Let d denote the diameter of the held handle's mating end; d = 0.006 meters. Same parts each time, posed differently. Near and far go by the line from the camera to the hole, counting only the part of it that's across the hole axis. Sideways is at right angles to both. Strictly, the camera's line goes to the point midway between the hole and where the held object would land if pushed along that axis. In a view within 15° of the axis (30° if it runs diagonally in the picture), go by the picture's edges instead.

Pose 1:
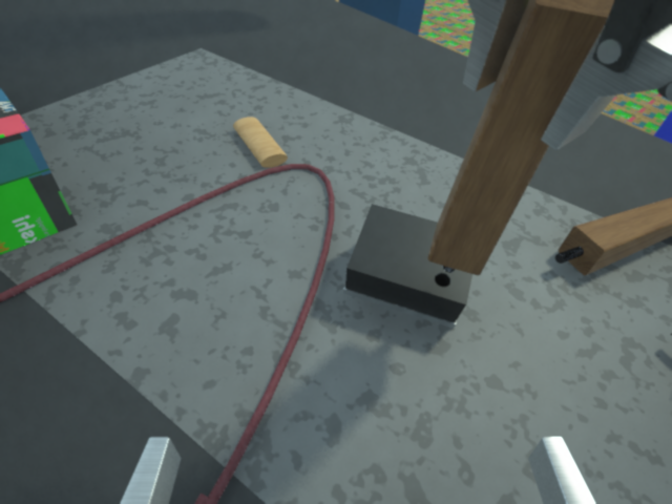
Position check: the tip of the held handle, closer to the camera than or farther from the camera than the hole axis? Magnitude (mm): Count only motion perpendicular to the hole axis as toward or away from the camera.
0.2 mm farther
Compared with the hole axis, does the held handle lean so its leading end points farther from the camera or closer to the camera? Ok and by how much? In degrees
0°
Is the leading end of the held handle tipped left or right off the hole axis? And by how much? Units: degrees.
0°
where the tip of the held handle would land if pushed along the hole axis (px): (443, 279)
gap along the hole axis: 11.4 mm

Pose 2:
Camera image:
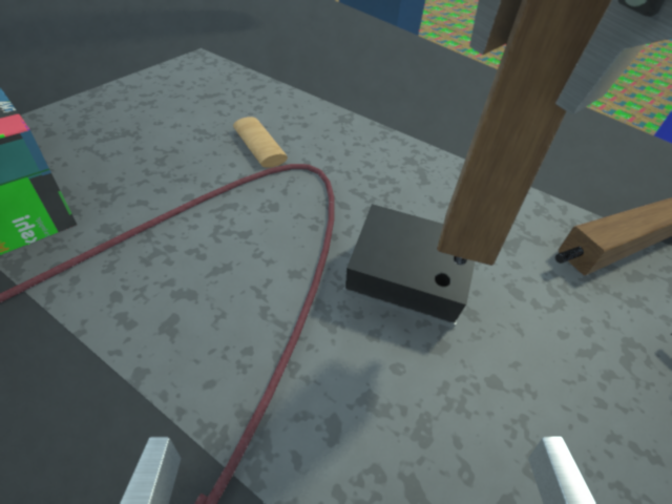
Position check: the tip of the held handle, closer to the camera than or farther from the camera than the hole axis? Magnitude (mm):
1.4 mm closer
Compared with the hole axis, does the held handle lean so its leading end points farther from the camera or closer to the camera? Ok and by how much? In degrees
1° closer
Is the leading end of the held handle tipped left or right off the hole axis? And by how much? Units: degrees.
2° right
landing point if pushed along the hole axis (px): (447, 284)
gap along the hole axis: 22.5 mm

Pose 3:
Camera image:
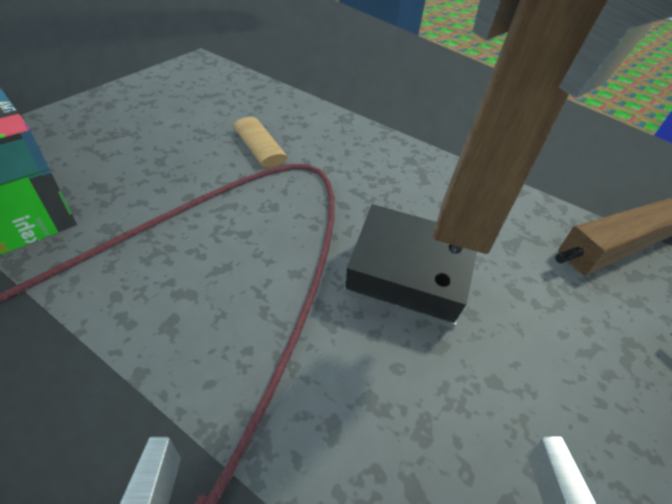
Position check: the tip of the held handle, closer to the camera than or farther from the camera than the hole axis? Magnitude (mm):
1.5 mm farther
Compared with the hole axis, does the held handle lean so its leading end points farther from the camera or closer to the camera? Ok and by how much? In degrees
1° closer
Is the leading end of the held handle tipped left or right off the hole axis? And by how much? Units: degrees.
1° right
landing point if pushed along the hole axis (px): (442, 276)
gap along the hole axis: 24.3 mm

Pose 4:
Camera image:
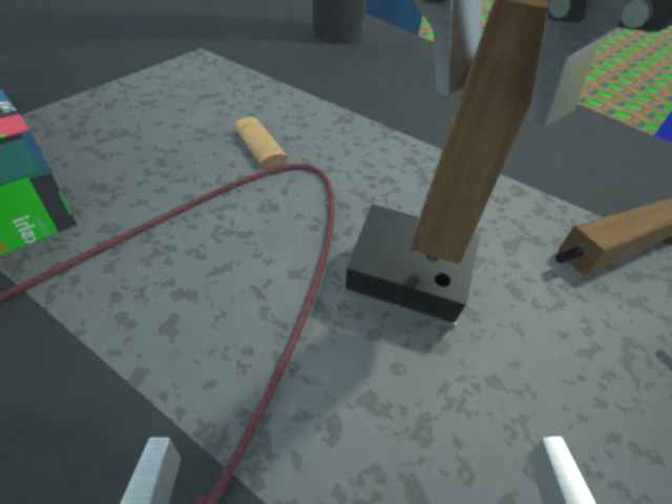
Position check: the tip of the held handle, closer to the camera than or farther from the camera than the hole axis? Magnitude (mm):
3.7 mm farther
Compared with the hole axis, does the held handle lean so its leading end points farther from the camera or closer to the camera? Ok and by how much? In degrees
0°
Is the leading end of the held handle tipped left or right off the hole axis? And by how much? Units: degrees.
0°
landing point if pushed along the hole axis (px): (428, 266)
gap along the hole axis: 8.9 mm

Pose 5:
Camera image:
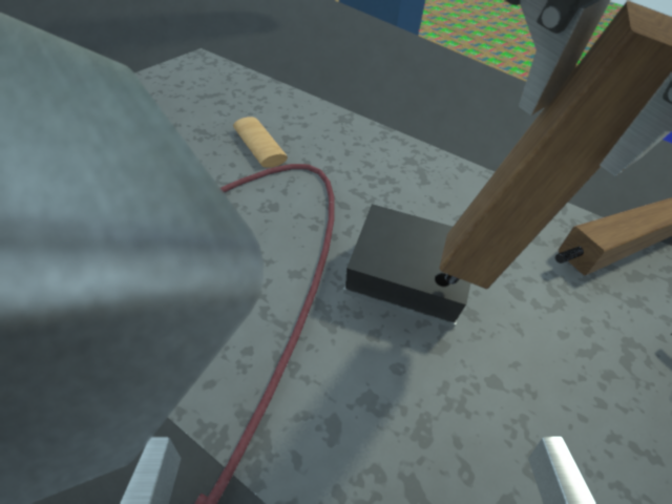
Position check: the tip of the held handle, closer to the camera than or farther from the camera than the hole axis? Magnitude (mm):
1.9 mm closer
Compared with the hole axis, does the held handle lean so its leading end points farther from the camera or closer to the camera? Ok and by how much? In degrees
6° closer
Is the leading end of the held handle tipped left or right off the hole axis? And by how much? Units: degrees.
8° left
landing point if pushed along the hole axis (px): (447, 286)
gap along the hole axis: 6.8 mm

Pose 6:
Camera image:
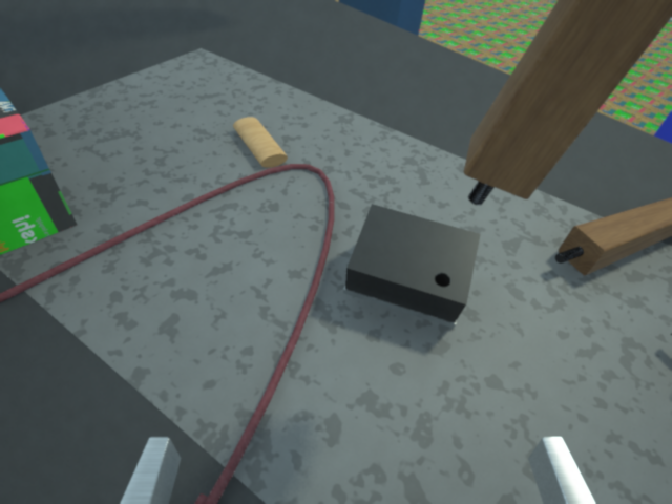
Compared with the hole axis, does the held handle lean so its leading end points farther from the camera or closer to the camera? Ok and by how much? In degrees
7° closer
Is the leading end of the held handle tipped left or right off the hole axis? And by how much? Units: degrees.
8° left
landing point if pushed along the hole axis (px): (439, 279)
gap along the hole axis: 59.2 mm
